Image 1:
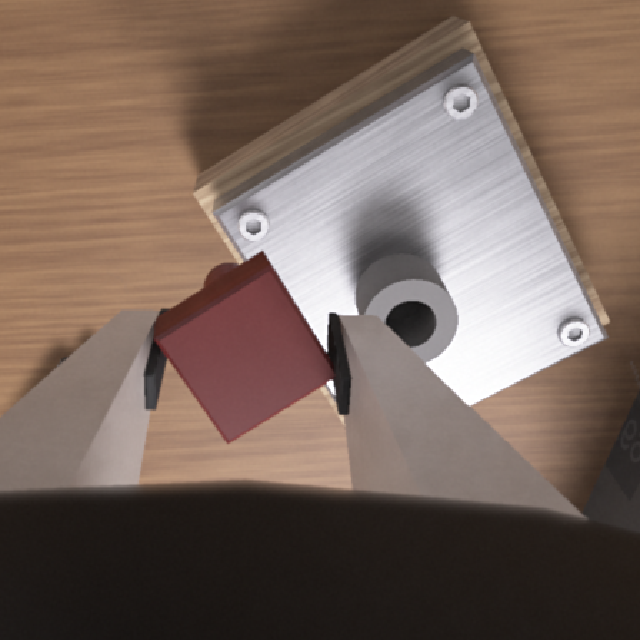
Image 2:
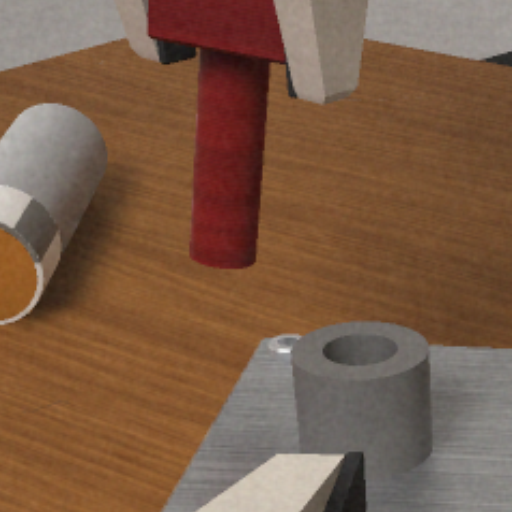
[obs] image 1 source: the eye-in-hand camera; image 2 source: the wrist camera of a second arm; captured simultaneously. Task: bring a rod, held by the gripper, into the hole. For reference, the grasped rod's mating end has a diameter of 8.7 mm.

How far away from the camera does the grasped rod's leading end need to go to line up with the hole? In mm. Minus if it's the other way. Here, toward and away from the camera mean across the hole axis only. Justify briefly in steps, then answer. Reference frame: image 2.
Image 2: tip at (222, 257), hole at (360, 349)
Image 1: tip at (229, 288), hole at (410, 324)
Let g be the gap along the axis, d the offset away from image 2's camera, and s the offset to the right in image 2
s ≈ -16.0 mm
In image 2 it looks 13.1 mm out along the axis: 0.91 g + 0.42 d + 0.02 s = 13.1
In image 1 it looks -16.9 mm out along the axis: 0.43 g - 0.83 d - 0.34 s = -16.9
Solving: g = 1.9 mm, d = 27.9 mm
Answer: -27.9

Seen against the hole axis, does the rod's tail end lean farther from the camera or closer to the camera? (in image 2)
Farther
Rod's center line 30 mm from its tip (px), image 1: (243, 338)
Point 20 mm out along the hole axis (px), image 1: (431, 377)
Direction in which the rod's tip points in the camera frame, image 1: [-0.08, -0.31, 0.95]
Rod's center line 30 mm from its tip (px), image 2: (237, 26)
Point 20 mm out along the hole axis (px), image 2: (349, 188)
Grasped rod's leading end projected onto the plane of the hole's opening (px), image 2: (224, 270)
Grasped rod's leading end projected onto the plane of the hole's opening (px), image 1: (229, 284)

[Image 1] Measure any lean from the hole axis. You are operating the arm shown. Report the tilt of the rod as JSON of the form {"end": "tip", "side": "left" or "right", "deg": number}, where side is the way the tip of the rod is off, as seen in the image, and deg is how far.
{"end": "tip", "side": "left", "deg": 7}

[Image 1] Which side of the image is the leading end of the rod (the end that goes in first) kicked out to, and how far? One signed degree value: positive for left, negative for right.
7°
